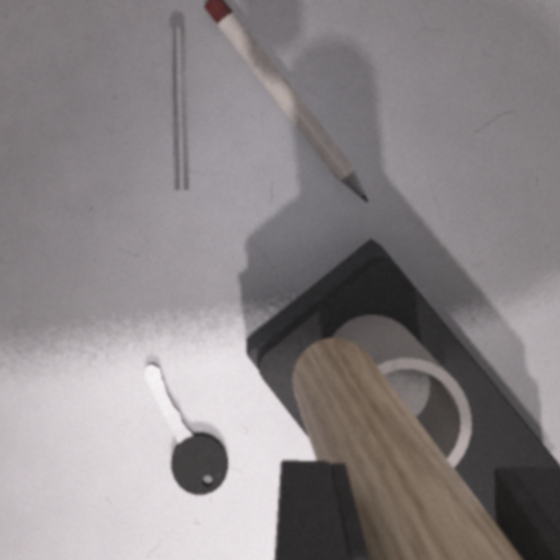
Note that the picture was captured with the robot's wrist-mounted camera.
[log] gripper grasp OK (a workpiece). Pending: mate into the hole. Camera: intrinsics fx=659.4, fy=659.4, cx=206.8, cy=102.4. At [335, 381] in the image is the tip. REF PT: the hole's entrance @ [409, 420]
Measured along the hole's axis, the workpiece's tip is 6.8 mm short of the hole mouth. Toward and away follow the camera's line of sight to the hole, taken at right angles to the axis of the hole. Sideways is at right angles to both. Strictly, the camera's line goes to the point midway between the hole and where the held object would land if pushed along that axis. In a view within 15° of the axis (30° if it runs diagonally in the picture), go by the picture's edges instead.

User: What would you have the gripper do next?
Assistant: Shift the workpiece 12.0 mm right and 19.9 mm farther from the camera. Then push it straight in.
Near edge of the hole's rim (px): [384, 374]
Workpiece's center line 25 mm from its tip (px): [356, 421]
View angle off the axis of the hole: 25°
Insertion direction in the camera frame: [0.05, 0.08, 1.00]
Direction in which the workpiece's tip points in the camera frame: [0.01, 0.07, 1.00]
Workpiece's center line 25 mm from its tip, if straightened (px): [352, 421]
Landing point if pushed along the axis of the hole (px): [331, 372]
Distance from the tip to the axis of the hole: 23.2 mm
